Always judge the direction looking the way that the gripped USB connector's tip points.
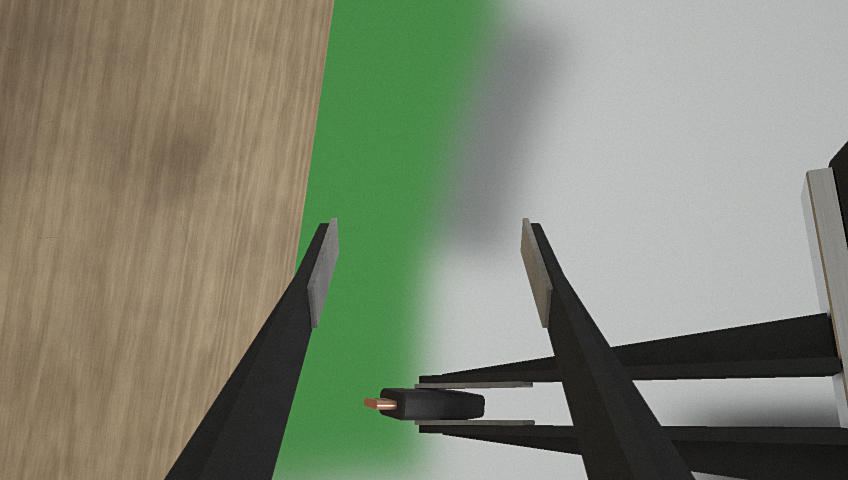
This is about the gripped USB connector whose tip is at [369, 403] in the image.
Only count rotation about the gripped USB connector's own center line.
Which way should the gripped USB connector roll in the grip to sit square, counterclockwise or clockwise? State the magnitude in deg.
Clockwise, 8°
